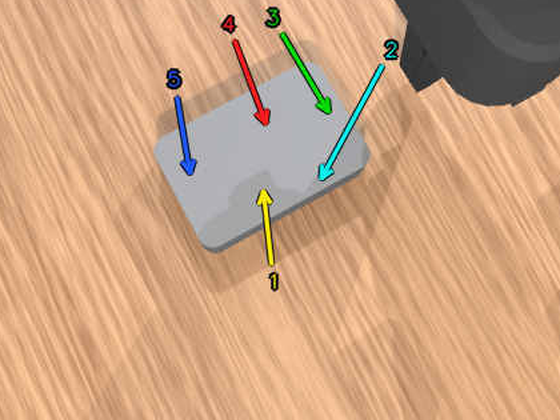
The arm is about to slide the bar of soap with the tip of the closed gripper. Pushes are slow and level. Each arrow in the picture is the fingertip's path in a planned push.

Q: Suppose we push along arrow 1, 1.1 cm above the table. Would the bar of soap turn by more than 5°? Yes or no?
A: No
